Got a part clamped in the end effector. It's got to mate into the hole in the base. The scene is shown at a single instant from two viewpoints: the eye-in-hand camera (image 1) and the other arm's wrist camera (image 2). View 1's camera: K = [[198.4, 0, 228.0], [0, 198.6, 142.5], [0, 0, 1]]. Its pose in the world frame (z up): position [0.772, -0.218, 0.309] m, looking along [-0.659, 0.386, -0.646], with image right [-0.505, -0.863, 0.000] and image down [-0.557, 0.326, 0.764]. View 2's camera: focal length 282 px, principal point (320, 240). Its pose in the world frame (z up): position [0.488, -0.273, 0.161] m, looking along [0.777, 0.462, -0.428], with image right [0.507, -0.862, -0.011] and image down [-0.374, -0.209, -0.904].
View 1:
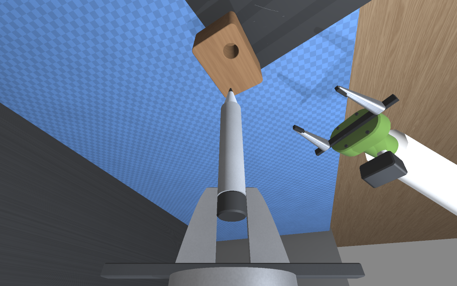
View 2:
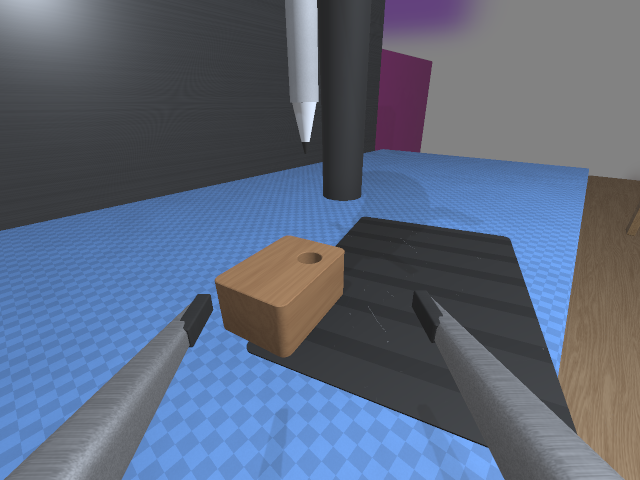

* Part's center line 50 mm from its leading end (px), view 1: (230, 121)
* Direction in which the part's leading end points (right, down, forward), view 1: [0.00, -0.76, 0.65]
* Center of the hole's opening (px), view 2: (309, 257)
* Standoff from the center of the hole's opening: 8.46 cm

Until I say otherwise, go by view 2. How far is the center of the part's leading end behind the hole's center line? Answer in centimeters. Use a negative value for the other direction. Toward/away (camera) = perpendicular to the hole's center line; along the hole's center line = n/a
0.08
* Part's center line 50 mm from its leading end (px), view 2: (303, 73)

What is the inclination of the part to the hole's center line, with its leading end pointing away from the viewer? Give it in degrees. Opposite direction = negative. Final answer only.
0
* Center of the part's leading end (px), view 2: (305, 153)
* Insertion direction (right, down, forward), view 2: [0.01, 0.90, 0.43]
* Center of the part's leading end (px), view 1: (230, 88)
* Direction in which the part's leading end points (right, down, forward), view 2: [0.01, 0.90, 0.43]
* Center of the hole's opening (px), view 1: (230, 51)
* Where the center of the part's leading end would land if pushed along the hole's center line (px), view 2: (309, 257)
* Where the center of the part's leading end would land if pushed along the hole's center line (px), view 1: (230, 51)

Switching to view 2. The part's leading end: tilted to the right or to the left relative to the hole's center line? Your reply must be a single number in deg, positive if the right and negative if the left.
0
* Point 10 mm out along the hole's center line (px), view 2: (309, 246)
